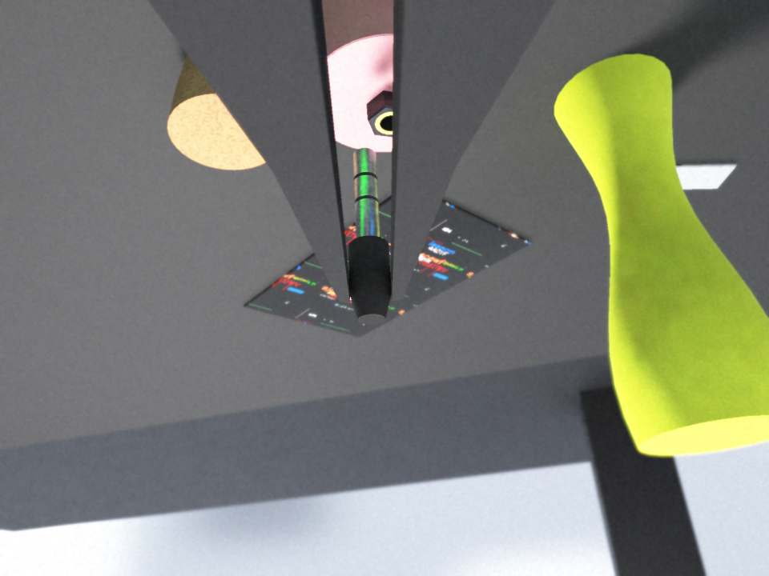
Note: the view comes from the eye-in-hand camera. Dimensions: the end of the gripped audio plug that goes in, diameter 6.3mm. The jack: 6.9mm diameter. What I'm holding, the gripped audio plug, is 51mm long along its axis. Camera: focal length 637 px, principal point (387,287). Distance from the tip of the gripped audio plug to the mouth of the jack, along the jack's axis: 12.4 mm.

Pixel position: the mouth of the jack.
(391,123)

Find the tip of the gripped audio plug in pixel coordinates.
(364,152)

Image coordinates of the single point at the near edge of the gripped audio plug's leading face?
(363,147)

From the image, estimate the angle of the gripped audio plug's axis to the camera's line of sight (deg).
52

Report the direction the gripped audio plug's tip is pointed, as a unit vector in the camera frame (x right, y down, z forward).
[-0.05, -0.90, 0.43]

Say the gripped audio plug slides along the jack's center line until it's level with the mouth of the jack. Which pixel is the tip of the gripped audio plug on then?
(362,118)

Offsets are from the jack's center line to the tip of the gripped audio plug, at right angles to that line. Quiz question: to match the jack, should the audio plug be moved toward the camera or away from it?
Away from it

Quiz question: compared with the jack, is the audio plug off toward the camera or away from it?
Toward it

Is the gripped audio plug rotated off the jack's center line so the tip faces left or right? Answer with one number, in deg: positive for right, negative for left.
1

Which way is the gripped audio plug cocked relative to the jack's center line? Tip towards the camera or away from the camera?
towards

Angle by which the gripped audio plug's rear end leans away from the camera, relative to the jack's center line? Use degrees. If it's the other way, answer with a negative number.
2
